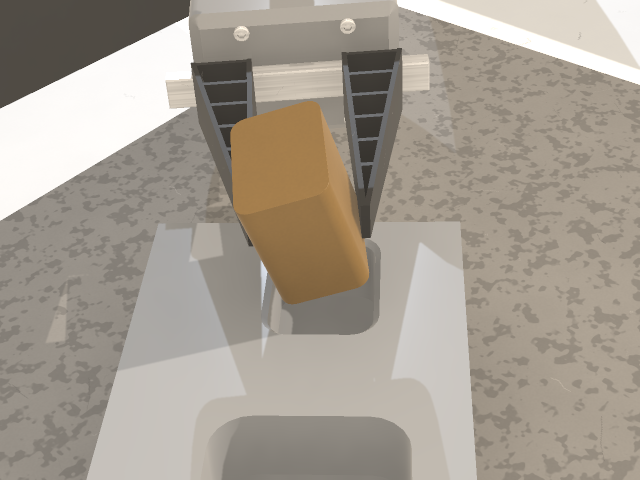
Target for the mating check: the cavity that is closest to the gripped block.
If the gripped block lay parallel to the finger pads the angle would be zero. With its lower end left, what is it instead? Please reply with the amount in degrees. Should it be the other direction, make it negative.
-15

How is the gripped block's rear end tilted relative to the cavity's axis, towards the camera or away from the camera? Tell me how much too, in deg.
Towards, 10 deg

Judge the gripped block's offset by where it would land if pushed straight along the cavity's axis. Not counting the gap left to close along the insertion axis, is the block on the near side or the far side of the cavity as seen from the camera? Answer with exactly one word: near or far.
far

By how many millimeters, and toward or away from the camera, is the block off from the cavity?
0.9 mm away from the camera.

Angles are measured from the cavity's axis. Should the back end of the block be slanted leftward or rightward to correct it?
It should be slanted rightward.

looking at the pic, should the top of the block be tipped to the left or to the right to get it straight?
right

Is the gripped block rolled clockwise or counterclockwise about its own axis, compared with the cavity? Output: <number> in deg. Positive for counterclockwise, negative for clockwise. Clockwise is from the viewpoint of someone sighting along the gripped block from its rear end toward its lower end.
6

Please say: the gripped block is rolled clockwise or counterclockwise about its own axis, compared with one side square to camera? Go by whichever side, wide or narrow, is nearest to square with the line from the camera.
Clockwise
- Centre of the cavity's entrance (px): (322, 283)
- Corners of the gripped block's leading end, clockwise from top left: (275, 214), (357, 191), (371, 284), (282, 307)
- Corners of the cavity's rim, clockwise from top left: (277, 240), (375, 240), (372, 330), (264, 330)
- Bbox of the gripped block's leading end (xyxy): [275, 191, 371, 307]
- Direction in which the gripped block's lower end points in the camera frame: [0.29, 0.63, 0.72]
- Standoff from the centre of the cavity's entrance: 12.3 mm
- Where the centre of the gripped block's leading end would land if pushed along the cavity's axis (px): (323, 281)
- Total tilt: 18 deg
